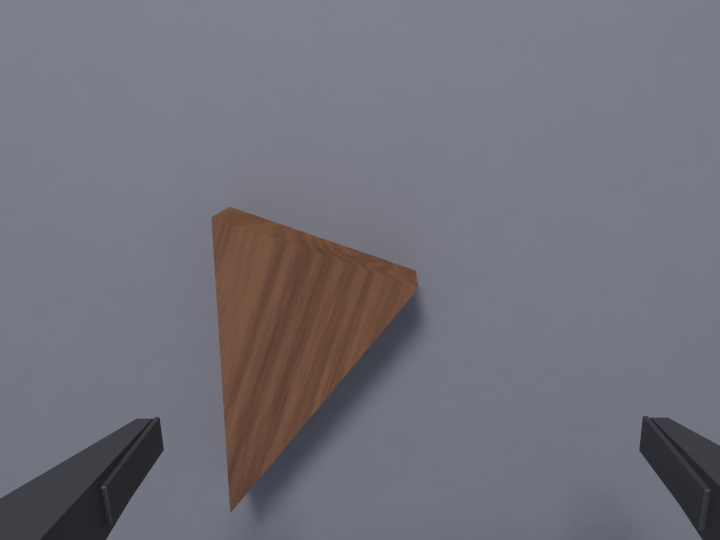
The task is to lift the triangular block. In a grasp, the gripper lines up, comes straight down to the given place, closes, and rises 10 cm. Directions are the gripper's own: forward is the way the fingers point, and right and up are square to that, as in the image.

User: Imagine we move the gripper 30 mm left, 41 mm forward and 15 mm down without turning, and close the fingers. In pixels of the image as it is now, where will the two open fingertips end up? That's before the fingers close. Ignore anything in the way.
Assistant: (114, 400) and (438, 399)

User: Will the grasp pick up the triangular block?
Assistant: Yes

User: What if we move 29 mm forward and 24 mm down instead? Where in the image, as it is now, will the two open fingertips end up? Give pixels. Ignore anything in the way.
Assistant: (222, 457) and (576, 457)

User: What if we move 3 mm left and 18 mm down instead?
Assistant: (160, 522) and (615, 526)

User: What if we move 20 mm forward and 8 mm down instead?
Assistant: (203, 414) and (594, 413)
